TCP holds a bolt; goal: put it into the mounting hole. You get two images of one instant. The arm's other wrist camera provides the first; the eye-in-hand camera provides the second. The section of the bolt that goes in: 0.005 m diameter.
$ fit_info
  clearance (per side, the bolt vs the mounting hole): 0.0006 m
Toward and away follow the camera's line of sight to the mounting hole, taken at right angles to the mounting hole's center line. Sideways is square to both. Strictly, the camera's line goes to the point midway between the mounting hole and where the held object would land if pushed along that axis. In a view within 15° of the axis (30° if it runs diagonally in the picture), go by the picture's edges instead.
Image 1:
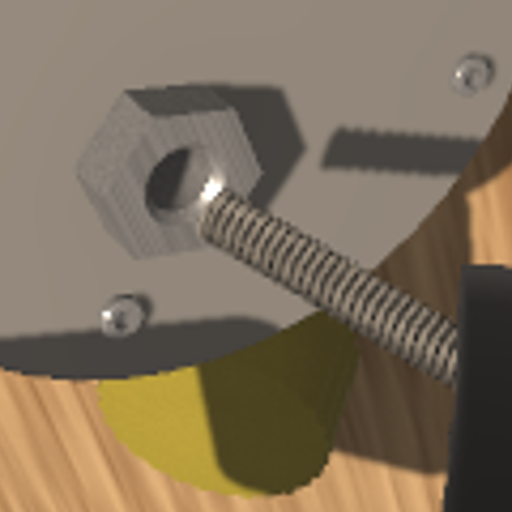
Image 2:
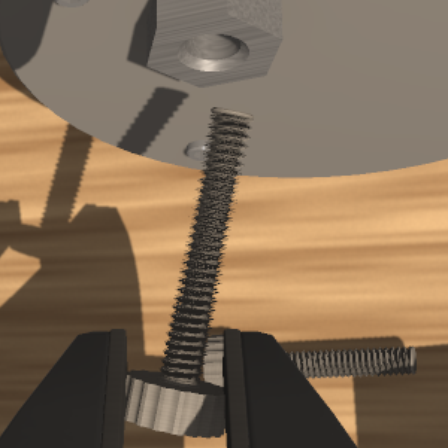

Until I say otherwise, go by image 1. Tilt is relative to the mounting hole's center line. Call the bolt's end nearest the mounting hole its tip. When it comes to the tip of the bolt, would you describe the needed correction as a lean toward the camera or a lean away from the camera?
Away
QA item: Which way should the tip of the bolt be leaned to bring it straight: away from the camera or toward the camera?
The tip should be leaned 23° away from the camera.
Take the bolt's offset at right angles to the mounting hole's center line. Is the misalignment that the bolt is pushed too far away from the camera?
No
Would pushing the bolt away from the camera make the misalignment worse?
No
